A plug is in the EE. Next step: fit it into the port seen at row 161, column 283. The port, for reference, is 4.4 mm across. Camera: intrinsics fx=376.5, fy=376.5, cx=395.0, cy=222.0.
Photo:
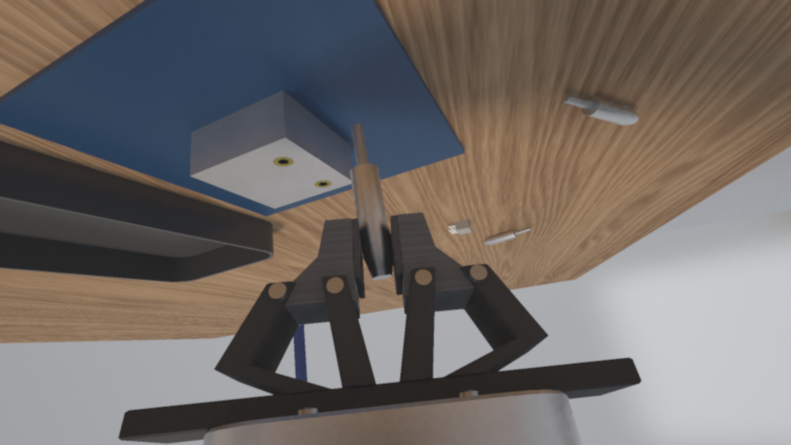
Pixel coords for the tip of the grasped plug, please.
(356, 125)
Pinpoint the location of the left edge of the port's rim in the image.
(278, 162)
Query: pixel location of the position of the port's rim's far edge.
(284, 164)
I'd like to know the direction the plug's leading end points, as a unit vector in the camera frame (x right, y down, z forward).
[-0.18, -0.94, 0.31]
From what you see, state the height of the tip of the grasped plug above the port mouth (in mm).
3 mm
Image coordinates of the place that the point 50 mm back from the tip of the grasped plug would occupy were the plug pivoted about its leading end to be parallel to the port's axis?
(372, 262)
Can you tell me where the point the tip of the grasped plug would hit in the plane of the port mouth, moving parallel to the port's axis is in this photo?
(355, 117)
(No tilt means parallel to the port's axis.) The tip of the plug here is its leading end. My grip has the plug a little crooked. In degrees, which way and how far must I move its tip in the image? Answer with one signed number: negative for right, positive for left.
-2°
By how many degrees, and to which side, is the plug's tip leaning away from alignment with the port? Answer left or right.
2 degrees, left
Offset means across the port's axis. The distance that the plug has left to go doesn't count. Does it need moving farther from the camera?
Yes.
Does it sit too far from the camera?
No.
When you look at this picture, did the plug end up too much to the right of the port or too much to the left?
right
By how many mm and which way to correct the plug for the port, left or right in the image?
29 mm left
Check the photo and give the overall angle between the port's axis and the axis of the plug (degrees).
2°
